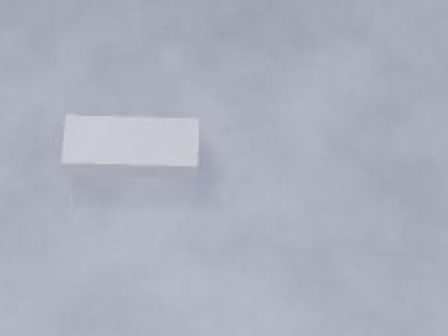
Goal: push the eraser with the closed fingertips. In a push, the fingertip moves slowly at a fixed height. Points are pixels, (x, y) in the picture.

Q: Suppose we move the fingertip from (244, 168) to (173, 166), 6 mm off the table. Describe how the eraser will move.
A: It slides, and turns clockwise by about 5° (seen from above).

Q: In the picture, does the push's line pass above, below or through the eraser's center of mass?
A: Below it

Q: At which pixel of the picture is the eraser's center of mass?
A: (131, 147)

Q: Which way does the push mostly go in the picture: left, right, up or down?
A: left
